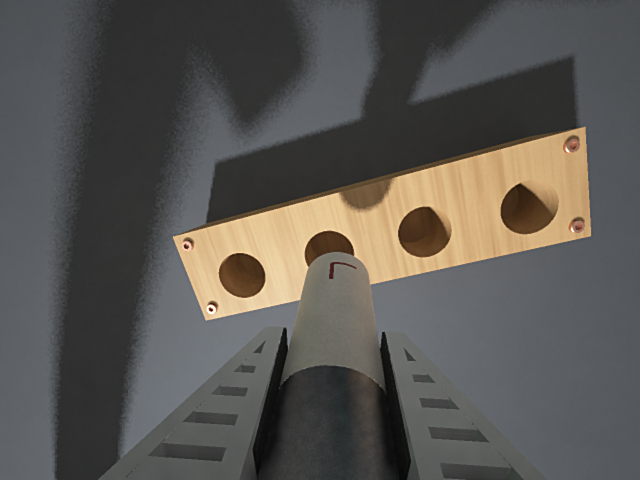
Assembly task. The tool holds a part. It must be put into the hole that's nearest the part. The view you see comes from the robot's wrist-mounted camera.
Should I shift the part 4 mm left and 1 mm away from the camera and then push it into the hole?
Not yet. Tilt the part's rear end 10° toward the camera, pivoting on its tip. Then make that move, and slide it straight in.
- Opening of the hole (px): (329, 255)
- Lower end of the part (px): (337, 279)
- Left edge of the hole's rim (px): (304, 253)
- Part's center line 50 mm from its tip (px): (330, 439)
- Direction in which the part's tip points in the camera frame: [0.08, -0.41, 0.91]
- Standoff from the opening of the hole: 29 mm
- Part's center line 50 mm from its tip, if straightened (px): (333, 399)
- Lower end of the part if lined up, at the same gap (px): (325, 280)
